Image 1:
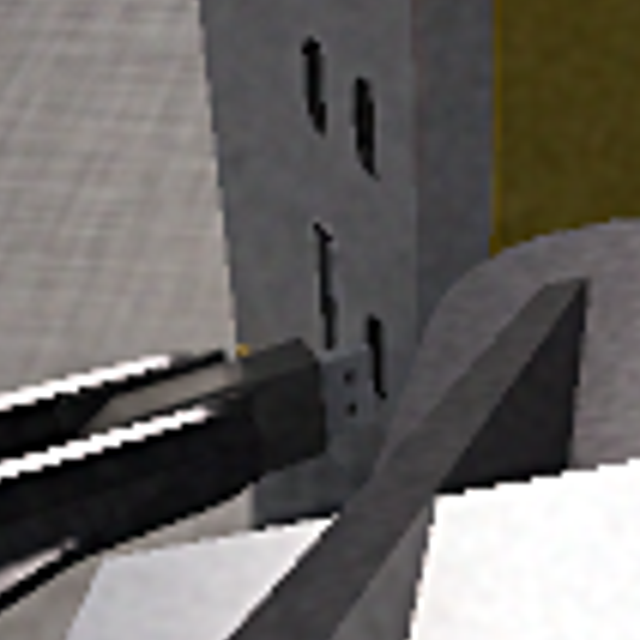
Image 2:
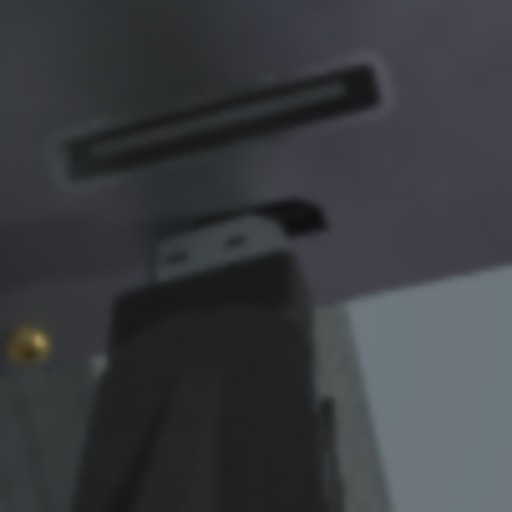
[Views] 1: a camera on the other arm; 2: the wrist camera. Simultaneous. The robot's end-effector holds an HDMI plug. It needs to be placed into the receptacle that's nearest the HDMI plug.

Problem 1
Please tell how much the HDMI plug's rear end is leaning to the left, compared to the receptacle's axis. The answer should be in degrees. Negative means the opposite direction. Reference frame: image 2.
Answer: 1
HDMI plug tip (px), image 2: x=213, y=243
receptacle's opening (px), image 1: x=374, y=354
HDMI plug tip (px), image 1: x=367, y=377
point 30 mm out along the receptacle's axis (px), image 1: x=199, y=424
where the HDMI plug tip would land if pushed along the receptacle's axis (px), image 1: x=375, y=374
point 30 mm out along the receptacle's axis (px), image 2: x=261, y=442
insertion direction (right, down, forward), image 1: [0.79, -0.39, 0.48]
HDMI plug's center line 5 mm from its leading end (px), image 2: x=213, y=272
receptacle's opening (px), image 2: x=252, y=227
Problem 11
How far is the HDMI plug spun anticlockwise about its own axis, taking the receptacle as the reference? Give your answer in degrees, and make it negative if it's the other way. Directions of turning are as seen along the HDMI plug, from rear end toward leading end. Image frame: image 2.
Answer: 3
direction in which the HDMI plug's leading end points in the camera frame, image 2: [0.05, -0.62, 0.78]
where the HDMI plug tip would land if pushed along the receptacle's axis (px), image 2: x=213, y=235
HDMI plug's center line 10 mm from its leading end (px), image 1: x=309, y=397
